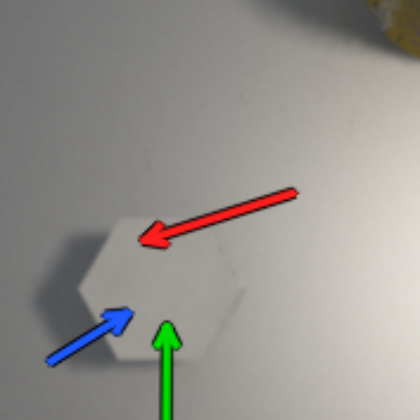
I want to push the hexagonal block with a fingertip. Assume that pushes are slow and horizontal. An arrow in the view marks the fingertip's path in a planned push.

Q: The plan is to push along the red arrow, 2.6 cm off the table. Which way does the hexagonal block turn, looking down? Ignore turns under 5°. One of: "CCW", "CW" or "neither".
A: CCW

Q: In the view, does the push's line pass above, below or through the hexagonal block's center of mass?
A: Above it

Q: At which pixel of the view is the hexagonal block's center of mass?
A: [168, 290]

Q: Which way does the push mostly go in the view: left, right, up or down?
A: left

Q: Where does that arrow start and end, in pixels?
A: From [293, 193] to [144, 240]
